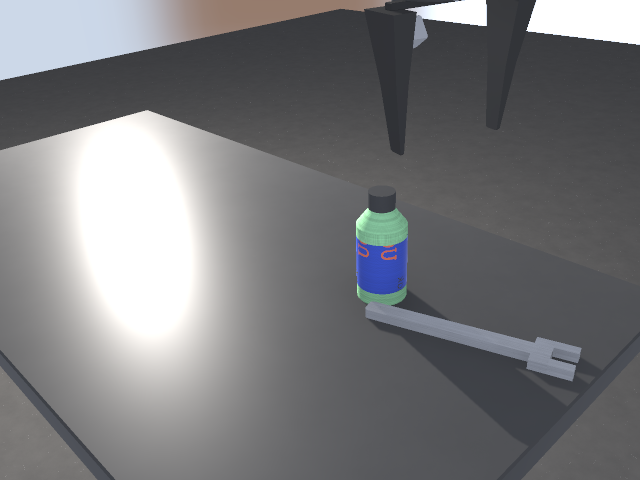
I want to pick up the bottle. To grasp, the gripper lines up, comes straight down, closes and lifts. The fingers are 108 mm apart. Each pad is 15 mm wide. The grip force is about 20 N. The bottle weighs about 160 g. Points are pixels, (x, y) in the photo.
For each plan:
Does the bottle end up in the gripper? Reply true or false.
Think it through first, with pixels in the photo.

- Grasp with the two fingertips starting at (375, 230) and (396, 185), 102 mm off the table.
Way in: clear.
The fingers overlap it by 19 mm from their tips.
Width at the pads: 28 mm
Once gripped, the pads press on it head-on.
Weight: about 160 g
Center of mass: (381, 251), 4 mm horizontally from the middle of where it's gripped
The pads can hold that.
Answer: true
